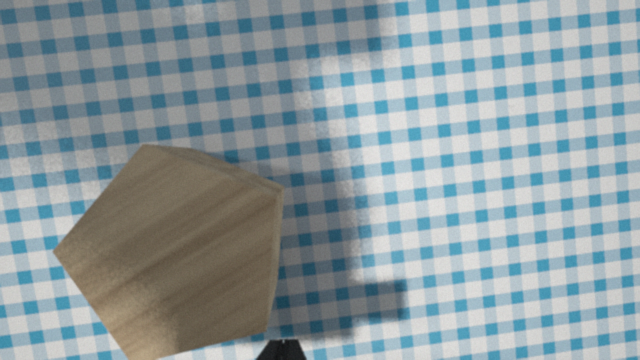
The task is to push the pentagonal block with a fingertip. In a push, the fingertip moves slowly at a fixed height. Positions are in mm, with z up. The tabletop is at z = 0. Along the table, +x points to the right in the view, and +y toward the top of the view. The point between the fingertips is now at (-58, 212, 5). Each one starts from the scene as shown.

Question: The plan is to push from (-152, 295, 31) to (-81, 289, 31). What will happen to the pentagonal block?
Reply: It slides, and turns clockwise by about 40° (seen from above).

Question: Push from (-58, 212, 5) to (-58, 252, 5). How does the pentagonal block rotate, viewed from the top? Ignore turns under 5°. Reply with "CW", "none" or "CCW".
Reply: CCW

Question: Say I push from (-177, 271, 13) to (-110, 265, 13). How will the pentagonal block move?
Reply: It slides along with almost no turn.

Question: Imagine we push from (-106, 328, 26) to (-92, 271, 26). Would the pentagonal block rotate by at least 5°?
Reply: No
